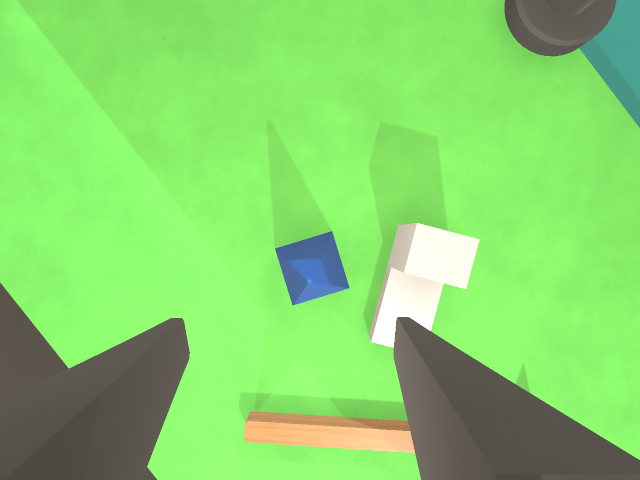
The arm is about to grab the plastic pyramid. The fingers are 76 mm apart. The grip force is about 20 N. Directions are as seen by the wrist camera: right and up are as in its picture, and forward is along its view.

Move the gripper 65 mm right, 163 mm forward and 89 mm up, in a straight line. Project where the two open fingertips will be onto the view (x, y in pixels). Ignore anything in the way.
(338, 177) and (426, 177)

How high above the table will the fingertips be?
26 mm

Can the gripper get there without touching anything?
Yes

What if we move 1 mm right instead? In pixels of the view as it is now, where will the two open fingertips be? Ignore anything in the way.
(190, 336) and (397, 336)

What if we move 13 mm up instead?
(186, 302) and (394, 301)

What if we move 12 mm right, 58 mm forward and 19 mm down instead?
(253, 339) and (392, 338)

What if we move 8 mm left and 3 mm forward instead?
(170, 334) and (372, 333)
